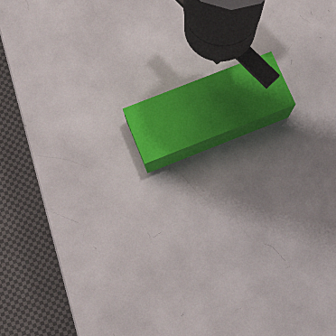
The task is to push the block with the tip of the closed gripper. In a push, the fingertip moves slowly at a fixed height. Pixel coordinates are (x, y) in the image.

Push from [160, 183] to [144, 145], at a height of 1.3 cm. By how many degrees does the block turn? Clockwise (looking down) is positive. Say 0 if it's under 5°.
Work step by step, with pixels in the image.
In the image, it goes mostly up.
The center of mass is at [208, 113].
The push's line passes left of the center of mass.
Pushing up, left of the center of mass, turns it clockwise.
Answer: 19
